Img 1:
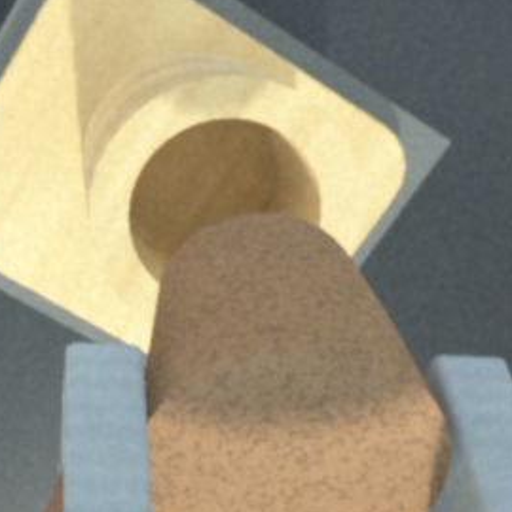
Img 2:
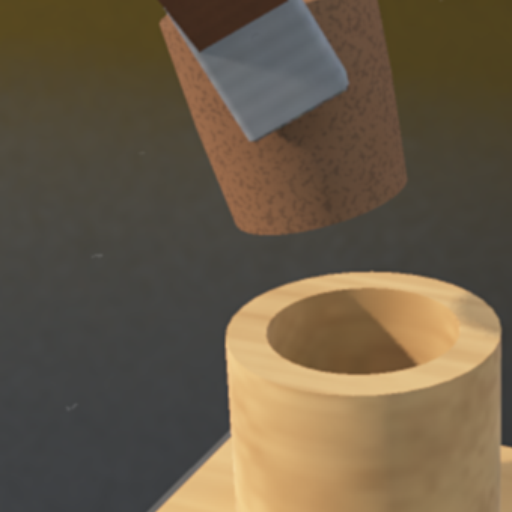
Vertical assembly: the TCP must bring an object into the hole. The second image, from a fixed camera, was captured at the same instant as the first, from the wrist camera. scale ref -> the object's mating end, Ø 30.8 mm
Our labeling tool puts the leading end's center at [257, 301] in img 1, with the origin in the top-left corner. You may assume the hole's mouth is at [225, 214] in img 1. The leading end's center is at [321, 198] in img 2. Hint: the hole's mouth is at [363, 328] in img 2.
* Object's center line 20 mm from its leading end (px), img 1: [275, 392]
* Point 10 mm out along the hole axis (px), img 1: [236, 232]
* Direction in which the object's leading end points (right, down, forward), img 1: [0.05, -0.50, 0.86]
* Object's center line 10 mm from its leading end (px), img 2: [304, 138]
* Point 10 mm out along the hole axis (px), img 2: [361, 271]
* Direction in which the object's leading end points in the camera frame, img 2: [0.24, 0.93, 0.27]
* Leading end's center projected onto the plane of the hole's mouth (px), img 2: [326, 333]
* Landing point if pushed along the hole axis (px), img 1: [227, 251]
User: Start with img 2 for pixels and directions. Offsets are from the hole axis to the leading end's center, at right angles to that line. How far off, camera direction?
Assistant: 1.3 mm too close to the camera.
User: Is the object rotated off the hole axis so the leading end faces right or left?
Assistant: Right
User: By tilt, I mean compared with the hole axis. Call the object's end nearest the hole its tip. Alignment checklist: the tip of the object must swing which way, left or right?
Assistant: left
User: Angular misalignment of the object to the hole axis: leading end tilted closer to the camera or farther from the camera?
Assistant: Closer
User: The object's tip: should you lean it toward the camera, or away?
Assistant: away
